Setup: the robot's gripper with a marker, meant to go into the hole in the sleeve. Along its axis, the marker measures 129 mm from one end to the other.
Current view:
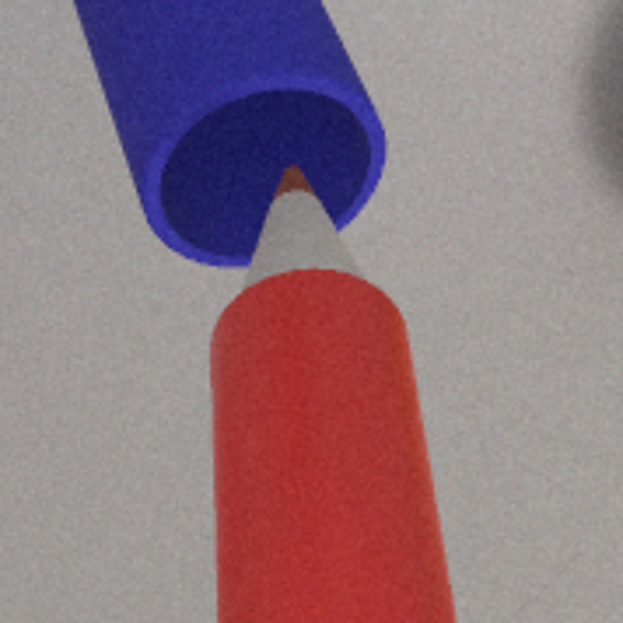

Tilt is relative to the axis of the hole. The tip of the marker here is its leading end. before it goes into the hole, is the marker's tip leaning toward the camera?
no

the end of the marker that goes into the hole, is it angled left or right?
right

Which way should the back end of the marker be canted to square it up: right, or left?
It should be canted right.

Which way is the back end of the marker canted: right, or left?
It's canted left.

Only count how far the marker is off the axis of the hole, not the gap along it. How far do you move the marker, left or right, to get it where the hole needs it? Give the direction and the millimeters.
3 mm left

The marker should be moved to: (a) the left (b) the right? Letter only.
a

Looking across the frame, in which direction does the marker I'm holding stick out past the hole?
To the right.
